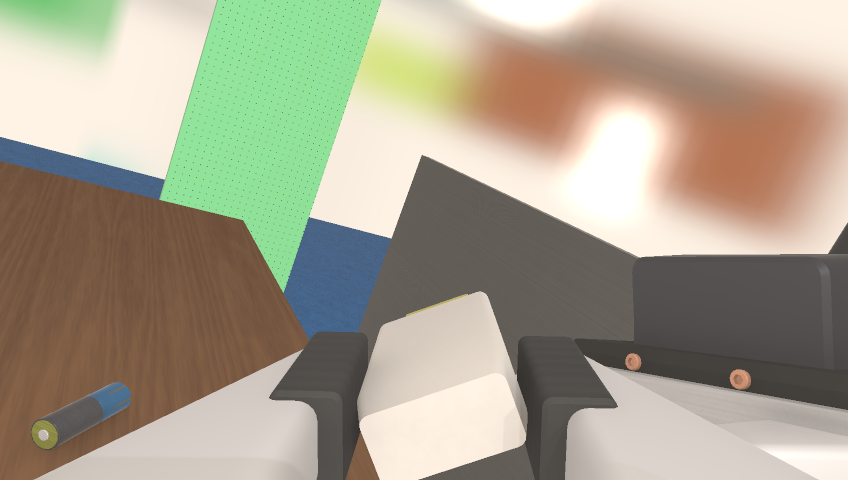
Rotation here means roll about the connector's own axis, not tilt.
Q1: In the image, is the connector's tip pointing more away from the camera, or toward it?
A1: away
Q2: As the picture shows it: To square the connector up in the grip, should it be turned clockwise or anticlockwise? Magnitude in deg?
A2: 21 degrees clockwise
